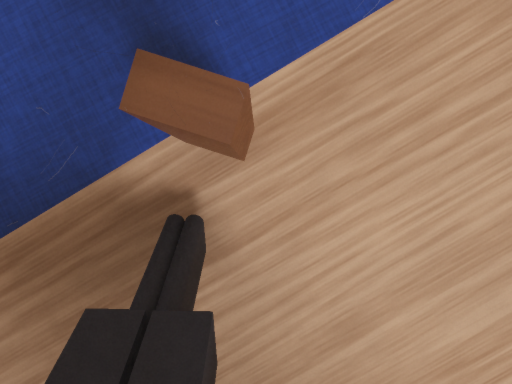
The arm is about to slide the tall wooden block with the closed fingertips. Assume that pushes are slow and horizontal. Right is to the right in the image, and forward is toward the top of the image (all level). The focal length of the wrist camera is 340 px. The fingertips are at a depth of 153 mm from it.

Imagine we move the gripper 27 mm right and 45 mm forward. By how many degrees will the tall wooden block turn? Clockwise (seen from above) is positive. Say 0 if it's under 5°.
-58

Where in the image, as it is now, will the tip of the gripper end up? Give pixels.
[247, 134]

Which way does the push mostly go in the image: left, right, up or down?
up

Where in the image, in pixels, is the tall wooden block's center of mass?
[207, 122]
